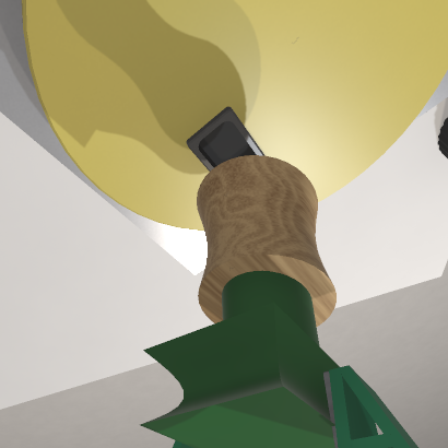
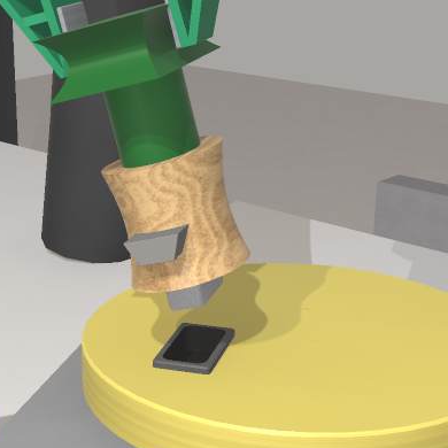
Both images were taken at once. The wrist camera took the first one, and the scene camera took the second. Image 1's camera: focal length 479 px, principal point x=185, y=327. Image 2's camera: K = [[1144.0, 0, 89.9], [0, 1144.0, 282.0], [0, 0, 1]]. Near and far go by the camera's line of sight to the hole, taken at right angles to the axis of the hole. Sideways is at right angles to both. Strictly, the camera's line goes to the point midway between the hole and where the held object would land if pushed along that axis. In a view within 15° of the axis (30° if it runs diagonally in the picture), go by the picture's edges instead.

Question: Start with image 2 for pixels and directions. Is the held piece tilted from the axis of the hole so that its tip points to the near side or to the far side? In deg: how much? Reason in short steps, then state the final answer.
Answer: If it were straight, the held piece would be seen about 69° from end-on
It's seen about 75° from end-on
Its tail end leans 75 - 69 = 6° to the far side, so its tip points to the near side
Final answer: 6° to the near side

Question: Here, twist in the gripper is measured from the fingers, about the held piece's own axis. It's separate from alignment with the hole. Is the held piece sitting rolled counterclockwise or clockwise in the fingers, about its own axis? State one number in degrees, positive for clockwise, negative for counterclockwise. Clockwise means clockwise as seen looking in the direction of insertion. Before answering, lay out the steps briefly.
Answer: Across its tip, its midline runs from x=181, y=298 to x=214, y=293
Square in the fingers, that would run from x=181, y=298 to x=214, y=293
So it's rolled about 0°
Final answer: 0

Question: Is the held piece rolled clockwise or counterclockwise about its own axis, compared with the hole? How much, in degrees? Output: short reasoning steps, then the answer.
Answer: Across its tip, its midline runs from x=181, y=298 to x=214, y=293
Matched to the hole, that would run from x=182, y=298 to x=214, y=293
So it's rolled about 1° counterclockwise
Final answer: 1° counterclockwise

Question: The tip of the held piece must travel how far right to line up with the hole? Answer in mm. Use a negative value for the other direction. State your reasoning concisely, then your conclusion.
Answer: Tip at x=197, y=296, hole at x=194, y=343
Gap along the axis ≈ 13.9 mm
Pushed straight in, it lands at x=197, y=346
Its miss has a component of 2.5 px right
Scale that way ≈ 3.91 px/mm
Offset = 2.5 / 3.91 = 0.6 mm
Final answer: -0.6

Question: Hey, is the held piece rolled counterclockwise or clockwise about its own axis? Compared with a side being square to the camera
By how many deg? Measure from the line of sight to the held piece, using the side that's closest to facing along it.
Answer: 19° clockwise

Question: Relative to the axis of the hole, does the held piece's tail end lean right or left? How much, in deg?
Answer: 14° left

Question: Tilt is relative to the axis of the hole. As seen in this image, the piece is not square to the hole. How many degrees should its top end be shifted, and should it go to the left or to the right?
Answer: 14 degrees, to the right

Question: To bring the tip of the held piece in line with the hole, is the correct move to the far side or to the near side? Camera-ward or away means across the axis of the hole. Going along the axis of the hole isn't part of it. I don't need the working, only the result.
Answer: far side

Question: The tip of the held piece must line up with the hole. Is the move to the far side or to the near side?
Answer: far side
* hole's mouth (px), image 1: x=233, y=159
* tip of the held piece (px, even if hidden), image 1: x=255, y=188
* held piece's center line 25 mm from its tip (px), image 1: x=263, y=261
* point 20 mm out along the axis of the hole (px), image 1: x=256, y=201
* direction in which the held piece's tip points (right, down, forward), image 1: [0.00, -0.86, 0.52]
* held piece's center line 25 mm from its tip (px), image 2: x=173, y=201
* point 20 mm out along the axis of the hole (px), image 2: x=195, y=270
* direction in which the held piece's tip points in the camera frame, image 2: [0.26, 0.94, 0.22]
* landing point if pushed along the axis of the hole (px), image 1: x=239, y=160
